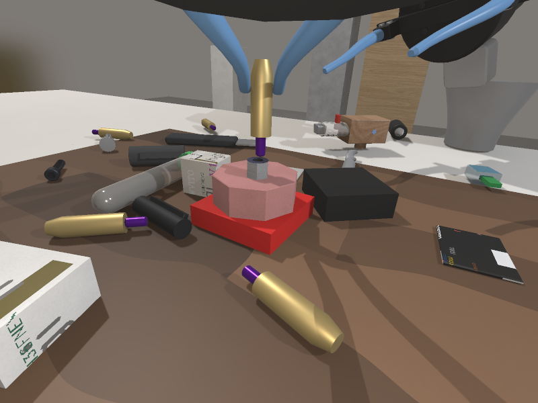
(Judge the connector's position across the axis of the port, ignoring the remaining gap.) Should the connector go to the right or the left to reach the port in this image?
The left

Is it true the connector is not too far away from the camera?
No
